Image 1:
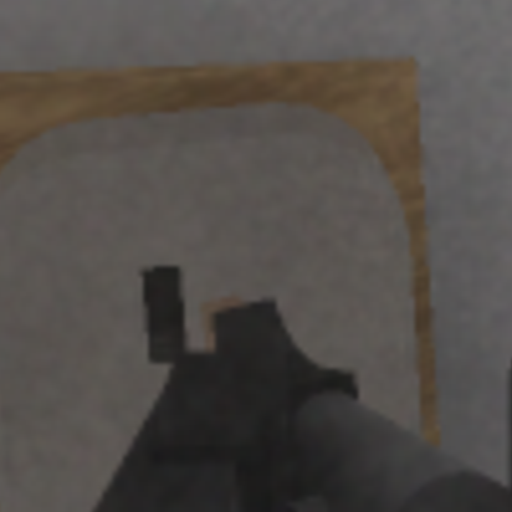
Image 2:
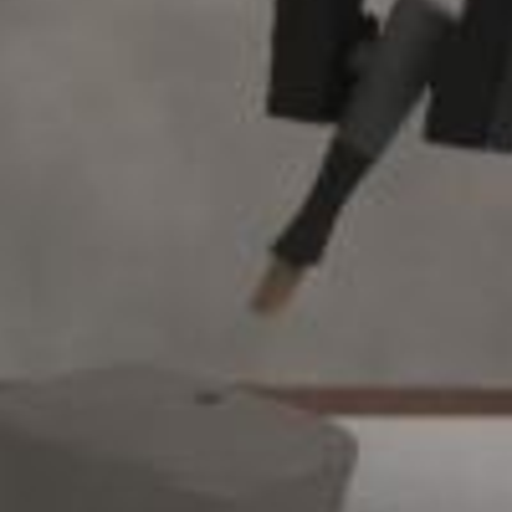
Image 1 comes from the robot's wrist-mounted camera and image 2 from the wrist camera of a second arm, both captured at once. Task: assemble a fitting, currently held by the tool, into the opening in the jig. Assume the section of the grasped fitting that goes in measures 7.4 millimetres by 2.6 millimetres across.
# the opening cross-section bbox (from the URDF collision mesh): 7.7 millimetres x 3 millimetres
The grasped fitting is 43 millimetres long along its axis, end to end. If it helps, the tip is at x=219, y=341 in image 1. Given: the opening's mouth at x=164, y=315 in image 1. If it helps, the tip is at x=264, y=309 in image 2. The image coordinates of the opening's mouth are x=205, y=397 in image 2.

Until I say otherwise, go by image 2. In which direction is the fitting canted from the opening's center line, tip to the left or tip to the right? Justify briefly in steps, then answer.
Tip at x=264, y=309
30 mm back along its center line: x=384, y=99
If it were straight, that would be at x=329, y=74
The difference has a component of 58.9 px to the right
At about 8.25 px/mm, that's 58.9 / 8.25 = 7.1 mm
Its back end leans asin(7.1 / 30) = 14° that way, so its tip points to the left
Answer: left
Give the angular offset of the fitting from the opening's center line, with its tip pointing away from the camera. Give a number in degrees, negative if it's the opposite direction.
5
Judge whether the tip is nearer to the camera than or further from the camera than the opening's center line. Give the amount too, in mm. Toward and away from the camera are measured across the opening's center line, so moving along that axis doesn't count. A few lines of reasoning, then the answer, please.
Image 2: tip at x=264, y=309, opening at x=205, y=397
Image 1: tip at x=219, y=341, opening at x=164, y=315
Let g be the gap along the axis, d the offset away from image 2's camera, and s the offset to the right in image 2
s ≈ 4.2 mm
In image 2 it looks 12.3 mm out along the axis: 0.98 g + 0.19 d = 12.3
In image 1 it looks 2.1 mm out along the axis: 0.31 g - 0.89 d - 0.33 s = 2.1
Solving: g = 12.5 mm, d = 0.4 mm
Answer: further, 0.4 mm
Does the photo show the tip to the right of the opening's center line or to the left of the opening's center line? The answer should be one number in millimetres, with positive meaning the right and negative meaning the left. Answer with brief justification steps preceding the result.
Tip at x=264, y=309, opening at x=205, y=397
Gap along the axis ≈ 12.5 mm
Pushed straight in, it lands at x=238, y=405
Its miss has a component of 33.7 px to the right
Scale that way ≈ 8.07 px/mm
Offset = 33.7 / 8.07 = 4.2 mm
Answer: 4.2
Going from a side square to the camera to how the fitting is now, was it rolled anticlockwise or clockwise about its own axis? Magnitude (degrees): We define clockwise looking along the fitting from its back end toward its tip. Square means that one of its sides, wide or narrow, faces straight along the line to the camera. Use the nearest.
Hard to tell from this view: probably between 32 deg clockwise and 8 deg anticlockwise. I'd look again from closer, or from another side.
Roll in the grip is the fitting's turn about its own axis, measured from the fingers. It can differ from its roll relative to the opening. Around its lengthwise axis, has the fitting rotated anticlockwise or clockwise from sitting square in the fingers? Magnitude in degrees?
anticlockwise, 7 deg
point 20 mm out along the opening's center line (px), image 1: x=168, y=407
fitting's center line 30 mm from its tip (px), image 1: x=369, y=495
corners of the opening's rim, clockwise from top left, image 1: x=141, y=268, x=180, y=265, x=188, y=360, x=149, y=364
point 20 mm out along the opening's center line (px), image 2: x=247, y=242
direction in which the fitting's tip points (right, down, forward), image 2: [-0.49, 0.85, 0.19]
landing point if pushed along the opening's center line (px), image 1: x=213, y=289
